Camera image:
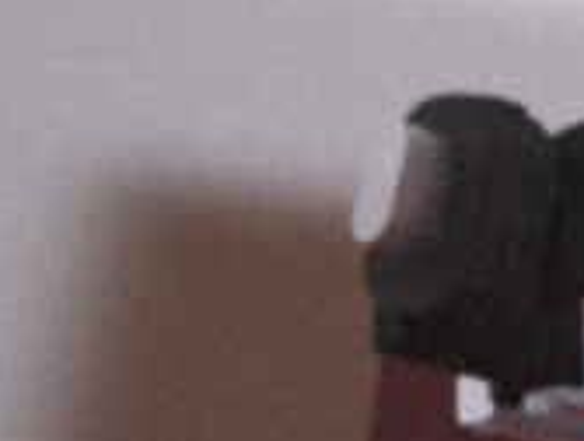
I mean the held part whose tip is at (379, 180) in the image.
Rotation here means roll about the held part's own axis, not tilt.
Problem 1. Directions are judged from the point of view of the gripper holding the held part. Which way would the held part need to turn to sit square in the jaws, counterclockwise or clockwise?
clockwise

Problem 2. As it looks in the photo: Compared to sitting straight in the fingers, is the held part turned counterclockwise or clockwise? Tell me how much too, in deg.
17° clockwise

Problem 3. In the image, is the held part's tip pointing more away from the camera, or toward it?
toward

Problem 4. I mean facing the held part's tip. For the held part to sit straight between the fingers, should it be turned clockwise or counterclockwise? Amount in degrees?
17° counterclockwise
